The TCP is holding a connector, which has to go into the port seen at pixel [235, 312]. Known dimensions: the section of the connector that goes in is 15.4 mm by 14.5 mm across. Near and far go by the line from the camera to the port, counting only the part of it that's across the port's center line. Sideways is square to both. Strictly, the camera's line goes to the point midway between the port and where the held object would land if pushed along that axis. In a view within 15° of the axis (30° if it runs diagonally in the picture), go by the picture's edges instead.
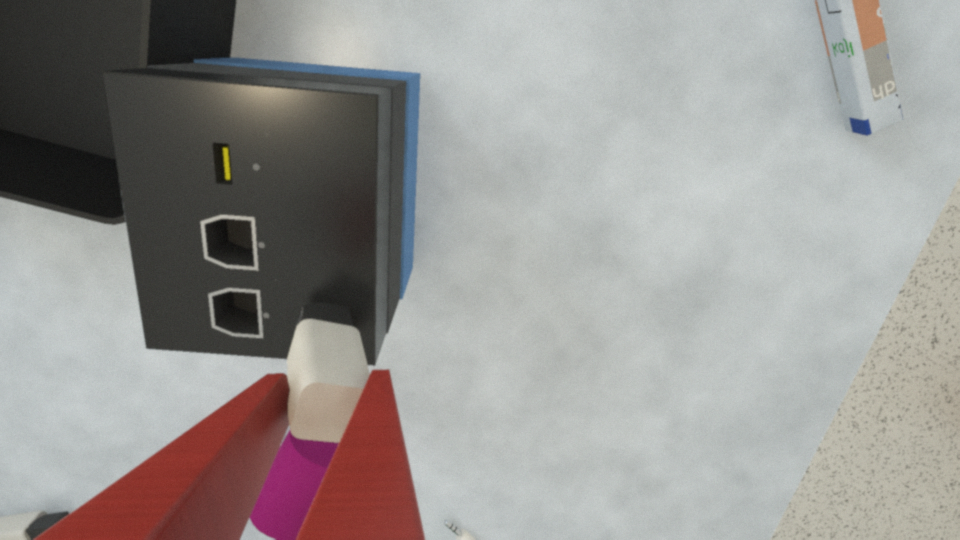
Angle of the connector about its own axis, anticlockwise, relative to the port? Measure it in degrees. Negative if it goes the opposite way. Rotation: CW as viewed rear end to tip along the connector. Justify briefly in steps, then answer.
Across its tip, its midline runs from (298, 319) to (342, 327)
Matched to the port, that would run from (297, 325) to (343, 321)
So it's rolled about 16° clockwise
So: -16
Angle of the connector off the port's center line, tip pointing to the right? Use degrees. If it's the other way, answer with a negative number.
-15
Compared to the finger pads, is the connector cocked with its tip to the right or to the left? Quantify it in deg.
18° left
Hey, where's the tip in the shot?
(320, 323)
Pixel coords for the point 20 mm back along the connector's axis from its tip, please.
(324, 354)
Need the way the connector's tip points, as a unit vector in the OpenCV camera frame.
[-0.31, -0.38, 0.87]
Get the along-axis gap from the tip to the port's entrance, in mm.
2.9
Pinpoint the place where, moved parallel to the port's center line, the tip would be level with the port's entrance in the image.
(323, 319)
